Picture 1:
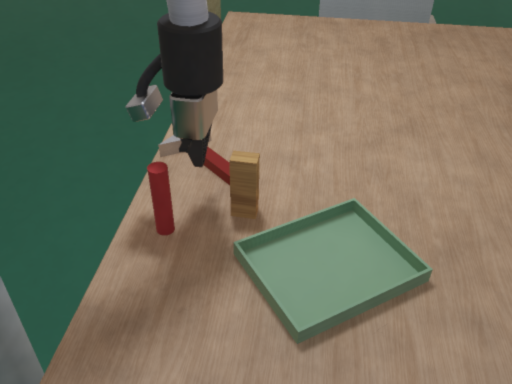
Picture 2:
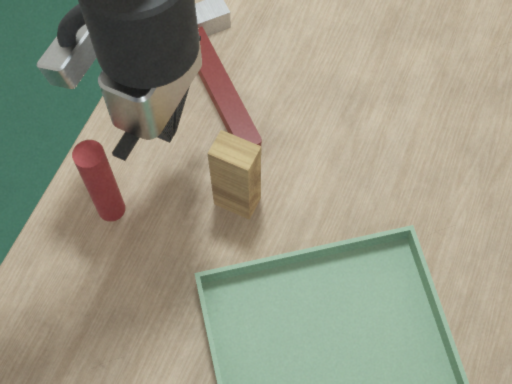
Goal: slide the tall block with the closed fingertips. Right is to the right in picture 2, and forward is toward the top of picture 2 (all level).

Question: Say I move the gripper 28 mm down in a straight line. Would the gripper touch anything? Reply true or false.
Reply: false
